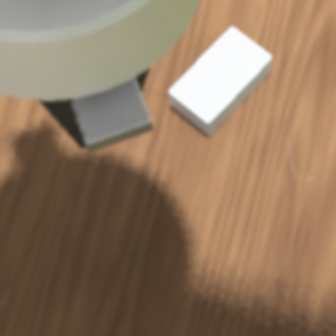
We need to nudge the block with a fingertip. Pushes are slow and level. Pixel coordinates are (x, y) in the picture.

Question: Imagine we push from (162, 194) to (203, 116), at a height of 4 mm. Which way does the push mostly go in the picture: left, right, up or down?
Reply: up

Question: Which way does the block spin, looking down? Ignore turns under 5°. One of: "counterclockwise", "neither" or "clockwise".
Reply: neither
